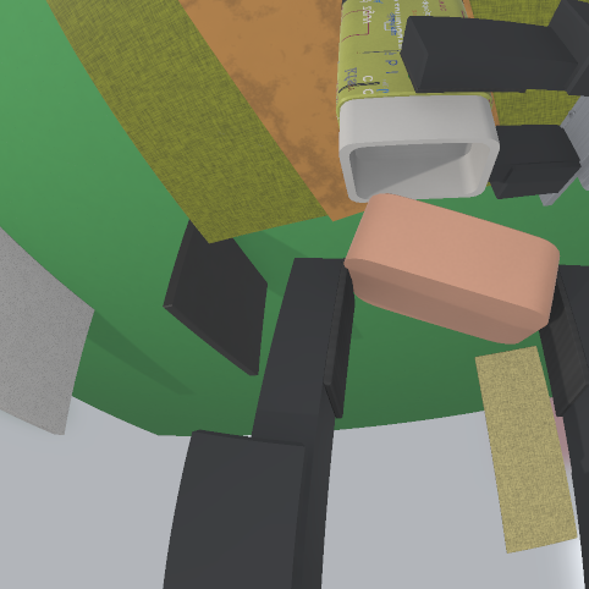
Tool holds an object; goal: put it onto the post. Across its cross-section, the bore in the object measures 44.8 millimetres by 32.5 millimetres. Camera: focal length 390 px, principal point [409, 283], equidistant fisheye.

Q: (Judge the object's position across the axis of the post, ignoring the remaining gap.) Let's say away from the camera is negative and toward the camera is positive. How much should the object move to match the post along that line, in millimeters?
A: +2.3 mm
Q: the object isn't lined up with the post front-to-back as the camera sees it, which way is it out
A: back, away from the camera
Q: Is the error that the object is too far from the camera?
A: Yes
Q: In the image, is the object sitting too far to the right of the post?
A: Yes
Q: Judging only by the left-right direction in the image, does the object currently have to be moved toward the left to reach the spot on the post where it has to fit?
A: Yes
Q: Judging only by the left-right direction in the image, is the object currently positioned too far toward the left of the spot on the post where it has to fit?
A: No
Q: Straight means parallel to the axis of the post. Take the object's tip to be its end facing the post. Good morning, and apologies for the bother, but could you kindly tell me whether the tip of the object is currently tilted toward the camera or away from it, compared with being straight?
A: Away
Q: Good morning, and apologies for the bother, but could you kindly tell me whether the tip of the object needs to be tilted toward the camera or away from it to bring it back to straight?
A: Toward
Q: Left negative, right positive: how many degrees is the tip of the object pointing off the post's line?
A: 21°
